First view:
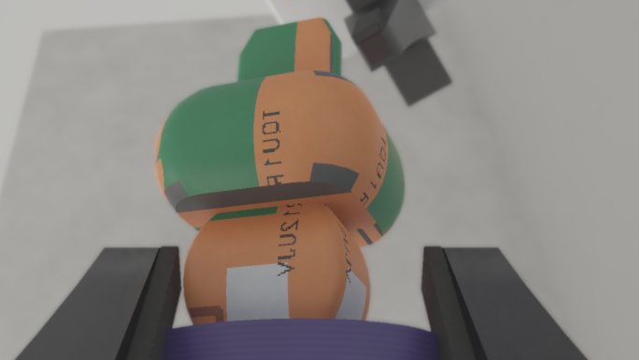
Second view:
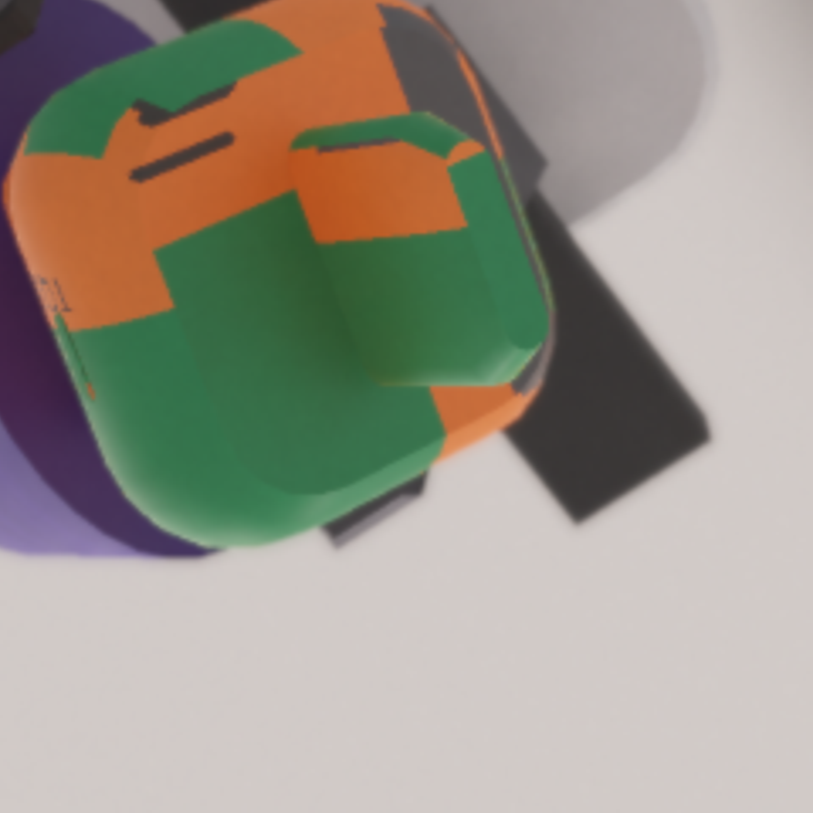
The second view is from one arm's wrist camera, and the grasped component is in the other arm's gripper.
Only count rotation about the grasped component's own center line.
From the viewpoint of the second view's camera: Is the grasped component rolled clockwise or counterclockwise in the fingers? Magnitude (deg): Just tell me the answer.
Clockwise, 20°
